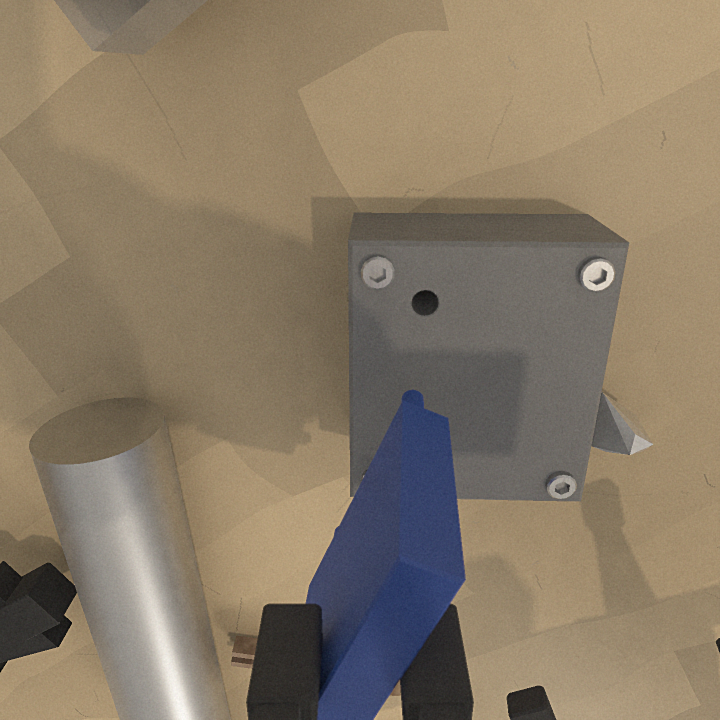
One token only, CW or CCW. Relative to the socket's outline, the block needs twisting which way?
CCW
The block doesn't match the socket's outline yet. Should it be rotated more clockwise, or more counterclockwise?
It should be rotated more counterclockwise.
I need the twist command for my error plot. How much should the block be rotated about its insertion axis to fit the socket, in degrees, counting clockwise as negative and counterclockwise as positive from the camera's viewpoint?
22°
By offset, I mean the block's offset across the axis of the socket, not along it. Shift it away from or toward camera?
Toward
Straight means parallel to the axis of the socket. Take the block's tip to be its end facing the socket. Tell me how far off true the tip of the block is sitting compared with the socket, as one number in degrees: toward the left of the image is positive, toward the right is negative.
-2°
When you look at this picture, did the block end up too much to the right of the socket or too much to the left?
left
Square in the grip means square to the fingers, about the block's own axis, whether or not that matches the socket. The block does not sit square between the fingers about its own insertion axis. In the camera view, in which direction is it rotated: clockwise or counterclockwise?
Clockwise
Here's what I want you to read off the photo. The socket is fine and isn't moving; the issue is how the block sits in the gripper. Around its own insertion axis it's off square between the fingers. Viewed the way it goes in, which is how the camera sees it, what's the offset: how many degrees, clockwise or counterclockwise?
22 degrees clockwise
